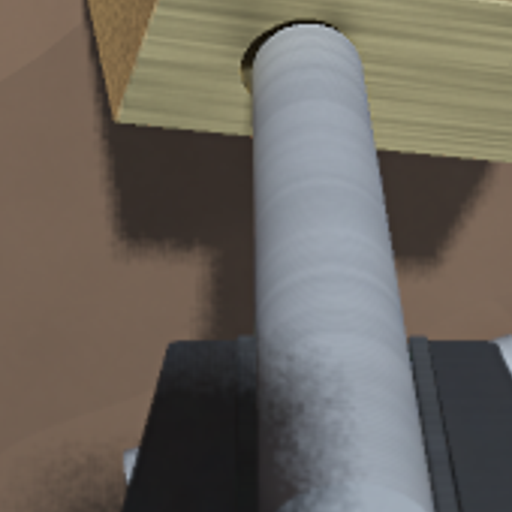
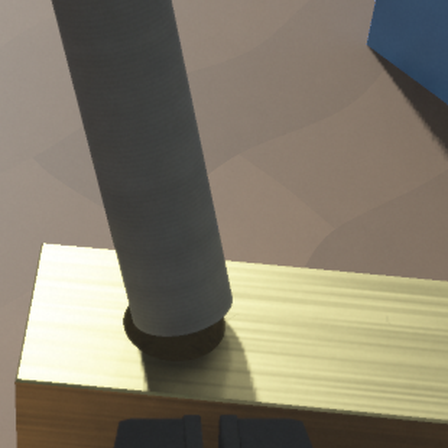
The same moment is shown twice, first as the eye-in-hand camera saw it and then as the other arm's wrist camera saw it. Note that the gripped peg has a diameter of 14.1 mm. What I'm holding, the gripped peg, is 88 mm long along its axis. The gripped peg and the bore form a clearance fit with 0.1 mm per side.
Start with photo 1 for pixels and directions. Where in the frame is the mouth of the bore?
(294, 63)
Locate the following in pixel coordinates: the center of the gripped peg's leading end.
(307, 76)
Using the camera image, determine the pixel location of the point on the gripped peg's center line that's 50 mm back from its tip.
(325, 290)
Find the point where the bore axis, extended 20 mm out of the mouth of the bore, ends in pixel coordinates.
(331, 175)
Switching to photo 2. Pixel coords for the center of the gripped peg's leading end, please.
(182, 308)
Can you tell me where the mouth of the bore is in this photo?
(174, 323)
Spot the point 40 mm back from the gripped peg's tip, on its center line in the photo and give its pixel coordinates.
(118, 30)
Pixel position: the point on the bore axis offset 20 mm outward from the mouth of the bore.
(184, 215)
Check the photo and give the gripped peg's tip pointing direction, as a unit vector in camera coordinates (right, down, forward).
[0.22, 0.80, 0.55]
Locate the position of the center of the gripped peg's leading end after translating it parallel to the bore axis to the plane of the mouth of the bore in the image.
(181, 321)
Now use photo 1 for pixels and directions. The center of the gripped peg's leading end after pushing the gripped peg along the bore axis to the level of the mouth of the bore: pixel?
(302, 62)
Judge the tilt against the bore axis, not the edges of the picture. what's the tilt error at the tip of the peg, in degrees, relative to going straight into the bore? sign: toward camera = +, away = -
-20°
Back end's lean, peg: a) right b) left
b
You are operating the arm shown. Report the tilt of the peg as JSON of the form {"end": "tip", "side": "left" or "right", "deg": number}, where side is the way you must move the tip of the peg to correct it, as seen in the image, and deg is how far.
{"end": "tip", "side": "left", "deg": 6}
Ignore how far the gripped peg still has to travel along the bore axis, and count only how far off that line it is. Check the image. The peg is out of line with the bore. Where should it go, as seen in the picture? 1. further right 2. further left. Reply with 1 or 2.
2
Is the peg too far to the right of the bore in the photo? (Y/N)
Y
